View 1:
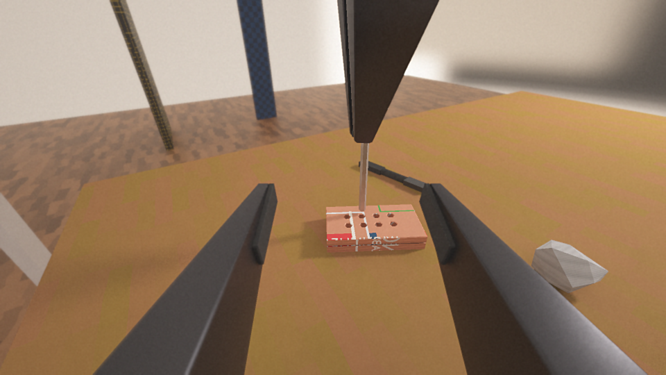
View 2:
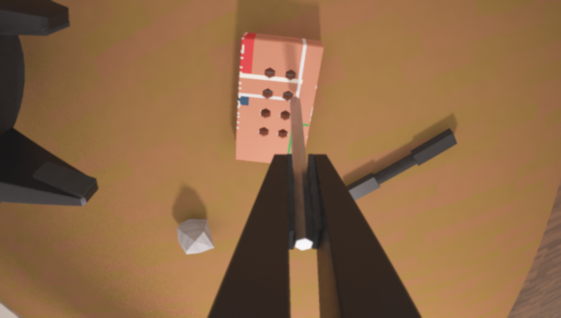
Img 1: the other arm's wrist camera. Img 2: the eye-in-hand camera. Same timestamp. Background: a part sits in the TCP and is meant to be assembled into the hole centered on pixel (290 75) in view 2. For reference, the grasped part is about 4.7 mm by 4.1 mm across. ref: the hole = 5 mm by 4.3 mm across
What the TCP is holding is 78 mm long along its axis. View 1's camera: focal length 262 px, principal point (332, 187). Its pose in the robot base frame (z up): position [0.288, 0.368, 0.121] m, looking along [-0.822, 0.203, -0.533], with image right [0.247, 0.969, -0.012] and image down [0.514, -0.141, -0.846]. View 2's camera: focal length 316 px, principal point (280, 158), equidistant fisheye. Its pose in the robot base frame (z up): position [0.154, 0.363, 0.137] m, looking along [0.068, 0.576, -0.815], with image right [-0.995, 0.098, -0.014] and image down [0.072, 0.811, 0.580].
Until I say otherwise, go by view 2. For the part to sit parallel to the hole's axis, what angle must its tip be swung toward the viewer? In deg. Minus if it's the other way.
1
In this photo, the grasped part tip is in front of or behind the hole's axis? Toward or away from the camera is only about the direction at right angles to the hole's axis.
Behind
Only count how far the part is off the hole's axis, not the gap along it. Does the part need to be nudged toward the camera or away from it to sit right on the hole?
Toward it
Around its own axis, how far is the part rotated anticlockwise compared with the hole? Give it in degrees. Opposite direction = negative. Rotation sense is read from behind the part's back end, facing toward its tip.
-2
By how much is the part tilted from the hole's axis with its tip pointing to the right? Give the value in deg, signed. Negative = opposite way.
0
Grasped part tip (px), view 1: (362, 209)
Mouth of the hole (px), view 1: (347, 216)
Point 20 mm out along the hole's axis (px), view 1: (347, 191)
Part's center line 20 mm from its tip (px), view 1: (363, 184)
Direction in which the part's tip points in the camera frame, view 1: [0.02, 0.85, 0.53]
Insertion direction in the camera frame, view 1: [0.01, 0.85, 0.53]
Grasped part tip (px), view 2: (295, 100)
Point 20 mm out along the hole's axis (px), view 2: (291, 94)
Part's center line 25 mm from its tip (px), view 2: (297, 129)
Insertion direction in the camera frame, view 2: [0.01, -0.58, 0.81]
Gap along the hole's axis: 3 mm
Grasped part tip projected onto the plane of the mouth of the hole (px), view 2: (294, 98)
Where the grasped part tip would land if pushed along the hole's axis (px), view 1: (361, 213)
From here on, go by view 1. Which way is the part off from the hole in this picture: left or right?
right
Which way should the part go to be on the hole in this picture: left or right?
left
